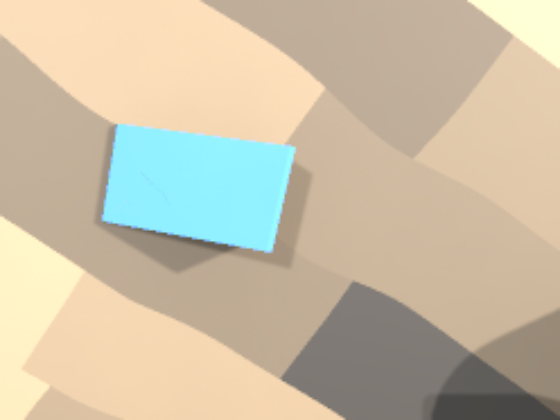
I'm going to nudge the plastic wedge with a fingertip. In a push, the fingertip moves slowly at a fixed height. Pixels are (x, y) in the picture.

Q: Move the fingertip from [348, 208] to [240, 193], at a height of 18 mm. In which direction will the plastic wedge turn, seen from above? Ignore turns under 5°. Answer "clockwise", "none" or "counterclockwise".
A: none
